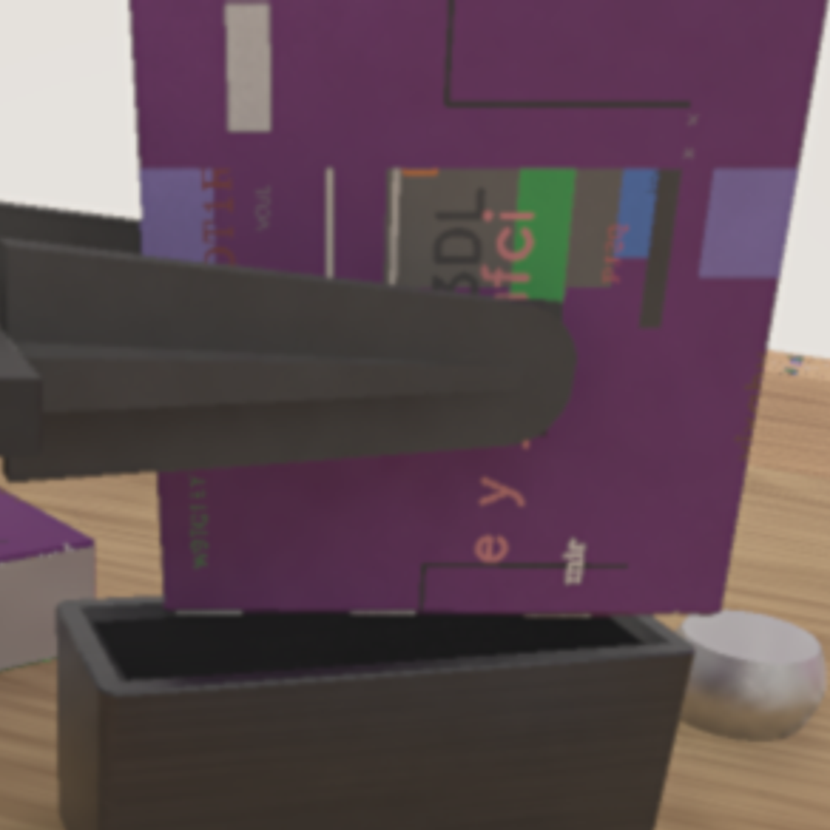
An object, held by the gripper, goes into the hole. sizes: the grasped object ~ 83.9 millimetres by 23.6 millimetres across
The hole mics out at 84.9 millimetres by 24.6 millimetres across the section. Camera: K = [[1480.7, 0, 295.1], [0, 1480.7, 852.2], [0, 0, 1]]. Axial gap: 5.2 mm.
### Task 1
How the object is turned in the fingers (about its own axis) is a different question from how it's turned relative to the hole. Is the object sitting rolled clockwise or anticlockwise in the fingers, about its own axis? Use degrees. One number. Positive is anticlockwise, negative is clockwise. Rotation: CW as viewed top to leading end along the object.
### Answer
-20
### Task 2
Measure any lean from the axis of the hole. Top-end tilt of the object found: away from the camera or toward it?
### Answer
The top end is tilted 4° toward the camera.
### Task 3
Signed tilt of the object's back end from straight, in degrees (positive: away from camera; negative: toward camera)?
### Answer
-4°
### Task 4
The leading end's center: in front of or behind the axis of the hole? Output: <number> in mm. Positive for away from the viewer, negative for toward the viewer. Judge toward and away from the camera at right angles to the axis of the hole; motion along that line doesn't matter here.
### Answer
7
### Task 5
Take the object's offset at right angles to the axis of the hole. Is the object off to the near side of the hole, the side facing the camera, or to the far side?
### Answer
far
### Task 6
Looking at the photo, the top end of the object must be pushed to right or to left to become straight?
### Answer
right
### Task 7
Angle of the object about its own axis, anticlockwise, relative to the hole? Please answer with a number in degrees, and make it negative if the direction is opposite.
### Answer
-20
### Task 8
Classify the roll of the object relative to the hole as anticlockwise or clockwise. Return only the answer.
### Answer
clockwise
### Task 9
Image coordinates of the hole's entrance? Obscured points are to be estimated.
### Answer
(379,625)
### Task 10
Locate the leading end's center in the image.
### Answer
(436,583)
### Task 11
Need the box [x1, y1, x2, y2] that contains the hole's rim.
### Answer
[93, 583, 656, 675]
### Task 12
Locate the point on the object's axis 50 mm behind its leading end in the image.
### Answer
(455,249)
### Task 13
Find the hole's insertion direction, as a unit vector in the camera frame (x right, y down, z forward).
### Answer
[-0.07, 0.86, 0.51]
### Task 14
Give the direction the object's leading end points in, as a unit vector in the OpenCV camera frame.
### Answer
[0.00, 0.82, 0.57]
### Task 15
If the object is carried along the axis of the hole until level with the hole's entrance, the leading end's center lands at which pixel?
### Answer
(432,614)
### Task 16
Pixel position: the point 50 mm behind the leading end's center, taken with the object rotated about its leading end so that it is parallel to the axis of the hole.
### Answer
(480,245)
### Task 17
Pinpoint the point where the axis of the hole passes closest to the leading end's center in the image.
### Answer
(382,593)
